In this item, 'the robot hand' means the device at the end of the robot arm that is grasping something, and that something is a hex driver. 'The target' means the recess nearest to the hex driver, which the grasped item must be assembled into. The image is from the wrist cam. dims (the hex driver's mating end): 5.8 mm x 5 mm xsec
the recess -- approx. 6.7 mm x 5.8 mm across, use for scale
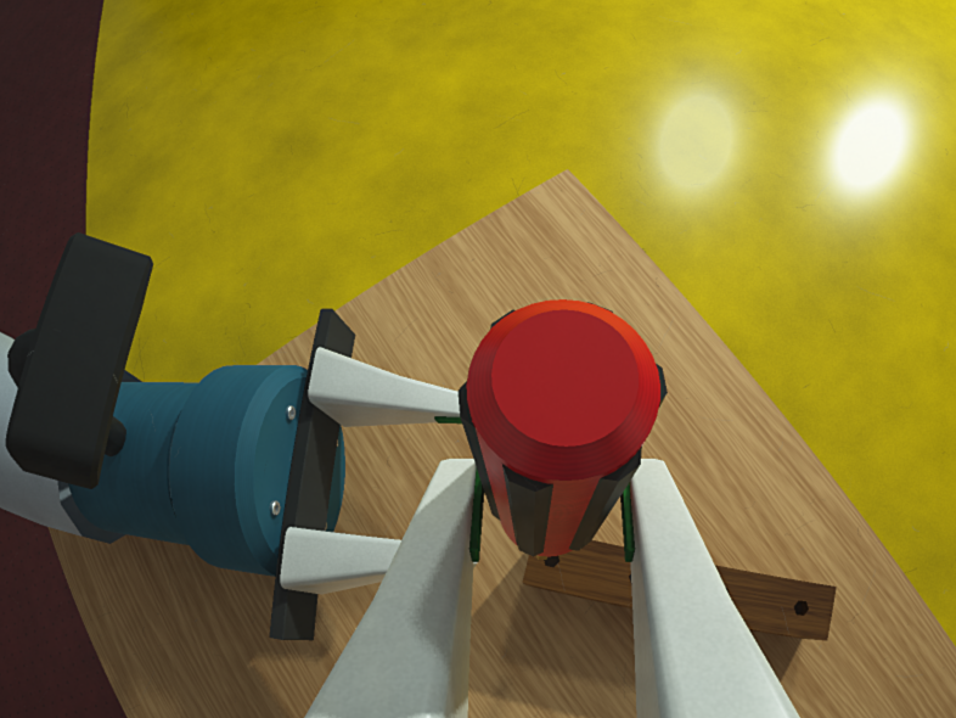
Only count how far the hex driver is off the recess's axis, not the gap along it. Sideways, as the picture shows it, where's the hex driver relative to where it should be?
Too far left
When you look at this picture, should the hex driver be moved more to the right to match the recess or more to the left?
right
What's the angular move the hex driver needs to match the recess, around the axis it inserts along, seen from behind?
13 degrees clockwise
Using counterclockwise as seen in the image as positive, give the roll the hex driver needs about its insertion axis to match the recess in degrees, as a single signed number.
-13
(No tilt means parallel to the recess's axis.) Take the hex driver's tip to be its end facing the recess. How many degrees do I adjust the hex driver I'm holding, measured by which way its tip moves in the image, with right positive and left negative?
3°
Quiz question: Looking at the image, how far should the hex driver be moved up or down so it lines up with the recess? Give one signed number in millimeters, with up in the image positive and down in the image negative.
-1.0 mm
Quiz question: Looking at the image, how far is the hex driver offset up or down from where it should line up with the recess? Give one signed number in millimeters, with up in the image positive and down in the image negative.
+1.0 mm
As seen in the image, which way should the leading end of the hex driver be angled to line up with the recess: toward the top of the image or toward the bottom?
top
